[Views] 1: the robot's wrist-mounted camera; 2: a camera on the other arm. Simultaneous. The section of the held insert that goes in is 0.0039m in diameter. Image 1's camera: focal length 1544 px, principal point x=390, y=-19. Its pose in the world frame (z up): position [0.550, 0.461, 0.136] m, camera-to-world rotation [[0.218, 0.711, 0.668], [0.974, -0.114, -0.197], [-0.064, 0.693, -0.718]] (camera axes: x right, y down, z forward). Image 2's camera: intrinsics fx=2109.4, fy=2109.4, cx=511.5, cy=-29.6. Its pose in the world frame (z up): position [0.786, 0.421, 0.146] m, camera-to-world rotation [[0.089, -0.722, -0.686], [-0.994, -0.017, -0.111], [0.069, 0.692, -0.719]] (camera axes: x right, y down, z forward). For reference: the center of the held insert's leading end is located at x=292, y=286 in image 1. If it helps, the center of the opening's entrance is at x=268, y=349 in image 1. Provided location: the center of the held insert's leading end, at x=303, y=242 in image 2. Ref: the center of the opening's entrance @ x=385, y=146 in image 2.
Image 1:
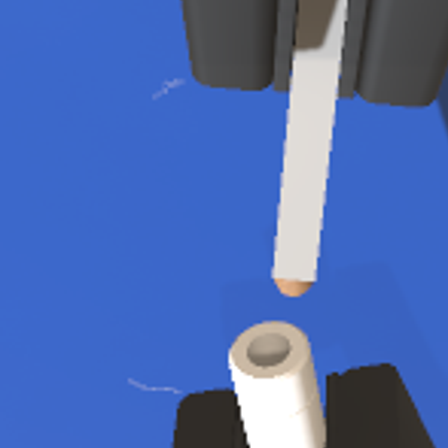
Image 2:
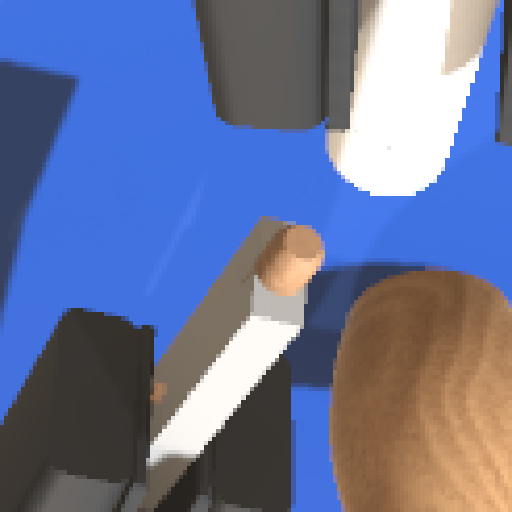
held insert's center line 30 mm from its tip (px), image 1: x=319, y=34
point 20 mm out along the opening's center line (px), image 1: x=237, y=208
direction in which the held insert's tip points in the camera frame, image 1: [-0.11, 0.83, 0.54]
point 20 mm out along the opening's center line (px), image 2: x=343, y=293
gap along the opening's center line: 10.8 mm
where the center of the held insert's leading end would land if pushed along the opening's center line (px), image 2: x=324, y=159
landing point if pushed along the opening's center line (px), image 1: x=307, y=360

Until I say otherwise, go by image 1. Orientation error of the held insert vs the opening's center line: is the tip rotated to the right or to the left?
left

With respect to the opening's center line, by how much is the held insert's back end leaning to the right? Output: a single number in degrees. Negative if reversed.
12

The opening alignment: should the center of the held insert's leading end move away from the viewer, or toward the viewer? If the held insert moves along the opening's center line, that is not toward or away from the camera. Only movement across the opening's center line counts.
away

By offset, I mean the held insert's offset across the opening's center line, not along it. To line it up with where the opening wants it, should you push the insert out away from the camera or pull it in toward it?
Push out
